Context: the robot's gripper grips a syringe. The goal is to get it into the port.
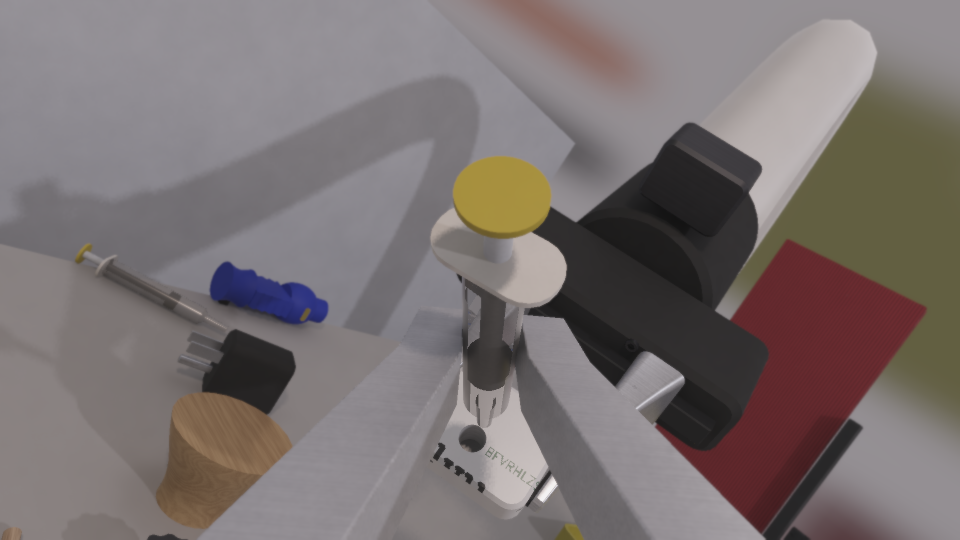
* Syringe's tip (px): (484, 420)
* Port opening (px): (472, 438)
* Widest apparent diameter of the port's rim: 28 px
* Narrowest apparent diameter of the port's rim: 27 px
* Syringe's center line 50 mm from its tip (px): (490, 340)
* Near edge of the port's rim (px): (469, 451)
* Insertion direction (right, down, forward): [-0.07, 0.51, 0.86]
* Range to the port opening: 18.7 cm
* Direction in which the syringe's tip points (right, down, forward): [-0.02, 0.53, 0.85]
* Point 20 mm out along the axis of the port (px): (477, 416)
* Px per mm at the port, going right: 3.5
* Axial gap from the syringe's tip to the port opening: 11 mm
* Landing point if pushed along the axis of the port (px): (481, 432)
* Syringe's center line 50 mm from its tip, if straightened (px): (503, 346)

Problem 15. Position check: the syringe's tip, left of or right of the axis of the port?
Right

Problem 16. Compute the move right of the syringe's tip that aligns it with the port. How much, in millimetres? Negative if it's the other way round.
-2

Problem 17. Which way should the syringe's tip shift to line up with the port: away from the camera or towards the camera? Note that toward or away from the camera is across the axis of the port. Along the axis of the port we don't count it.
Towards

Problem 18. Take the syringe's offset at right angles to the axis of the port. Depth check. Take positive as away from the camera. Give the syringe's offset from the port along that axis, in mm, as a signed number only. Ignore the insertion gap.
+2

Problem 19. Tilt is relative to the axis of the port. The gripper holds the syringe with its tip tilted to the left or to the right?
The tip is tilted to the right.

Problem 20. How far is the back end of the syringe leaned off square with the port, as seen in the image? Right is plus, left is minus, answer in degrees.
-3°

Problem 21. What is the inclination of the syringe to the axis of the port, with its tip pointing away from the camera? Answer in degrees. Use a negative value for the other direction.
-1

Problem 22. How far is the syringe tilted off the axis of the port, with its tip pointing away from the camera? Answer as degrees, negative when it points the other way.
-1
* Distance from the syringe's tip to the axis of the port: 3 mm
